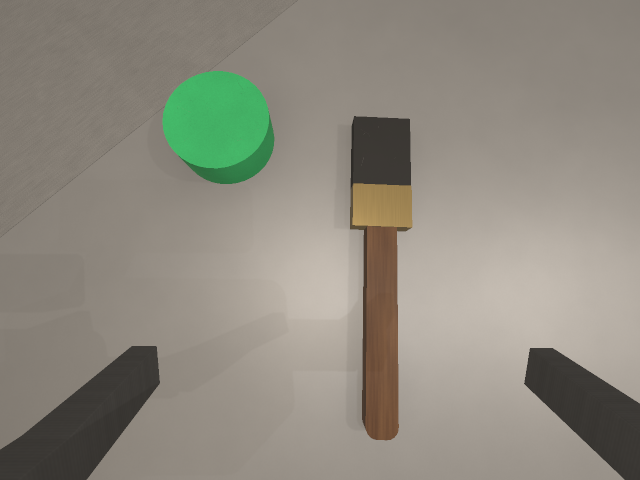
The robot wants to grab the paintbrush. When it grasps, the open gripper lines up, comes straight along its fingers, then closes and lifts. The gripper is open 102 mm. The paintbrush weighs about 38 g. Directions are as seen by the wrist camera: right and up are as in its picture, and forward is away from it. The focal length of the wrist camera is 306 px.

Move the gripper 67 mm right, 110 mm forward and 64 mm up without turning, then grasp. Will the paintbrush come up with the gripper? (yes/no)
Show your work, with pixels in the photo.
Open fingertips: (356, 192) and (515, 195)
Their height above the table: 5 mm
Way in: a finger hits the paintbrush at (352, 202).
Answer: no

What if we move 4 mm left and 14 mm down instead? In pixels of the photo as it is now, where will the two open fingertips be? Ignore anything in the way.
(141, 417) and (510, 417)

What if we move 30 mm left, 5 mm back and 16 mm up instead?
(32, 310) and (427, 314)
